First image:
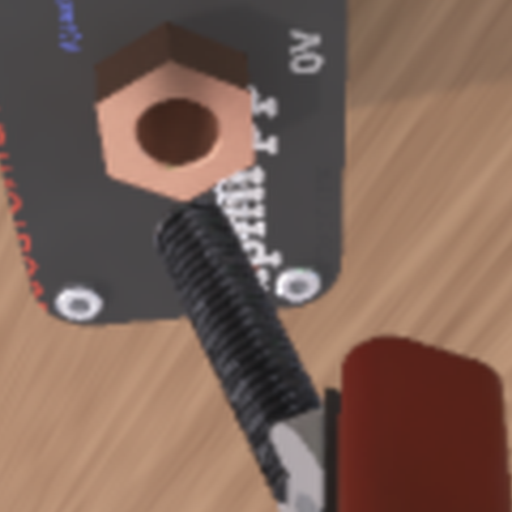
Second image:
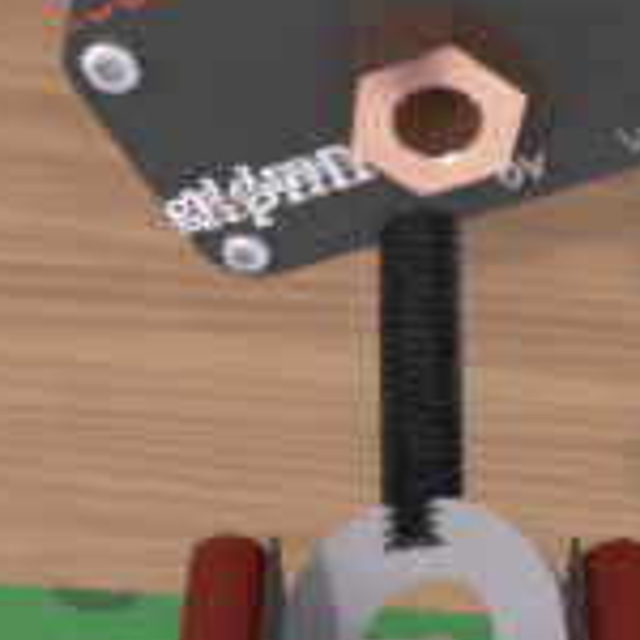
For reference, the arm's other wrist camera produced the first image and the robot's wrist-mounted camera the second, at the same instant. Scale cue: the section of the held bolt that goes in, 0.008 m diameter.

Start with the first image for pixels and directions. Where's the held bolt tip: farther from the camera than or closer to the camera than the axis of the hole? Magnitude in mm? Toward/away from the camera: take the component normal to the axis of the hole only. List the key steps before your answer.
The first image: tip at [189, 227], hole at [177, 135]
The second image: tip at [420, 222], hole at [436, 125]
Let g be the gap along the axis, d the offset away from the first image's camera, and s the offset to the right in the first image
s ≈ 0.3 mm
In the first image it looks 8.7 mm out along the axis: 0.64 g + 0.77 d = 8.7
In the second image it looks -1.5 mm across the axis (right is positive): -0.93 d + 0.36 s = -1.5
Solving: g = 11.5 mm, d = 1.7 mm
Answer: 1.7 mm farther

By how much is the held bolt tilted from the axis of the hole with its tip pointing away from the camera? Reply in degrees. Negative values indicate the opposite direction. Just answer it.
-5

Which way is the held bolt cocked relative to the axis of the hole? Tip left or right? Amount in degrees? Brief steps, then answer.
Tip at [189, 227]
30 mm back along its center line: [307, 468]
If it were straight, that would be at [211, 470]
The difference has a component of 97.0 px right
At about 11.34 px/mm, that's 97.0 / 11.34 = 8.6 mm
Its back end leans asin(8.6 / 30) = 17° that way, so its tip points left
Answer: 17 degrees left

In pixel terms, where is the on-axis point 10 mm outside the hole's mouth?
[183, 202]

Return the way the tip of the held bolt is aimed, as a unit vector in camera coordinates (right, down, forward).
[-0.39, -0.82, 0.42]

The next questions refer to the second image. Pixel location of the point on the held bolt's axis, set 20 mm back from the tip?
[422, 430]

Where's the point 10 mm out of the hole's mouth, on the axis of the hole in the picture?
[436, 202]

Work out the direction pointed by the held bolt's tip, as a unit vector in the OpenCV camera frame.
[0.00, -0.98, 0.18]

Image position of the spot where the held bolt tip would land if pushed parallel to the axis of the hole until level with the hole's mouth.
[421, 133]

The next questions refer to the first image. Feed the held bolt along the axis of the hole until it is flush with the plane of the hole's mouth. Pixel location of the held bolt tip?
[182, 148]
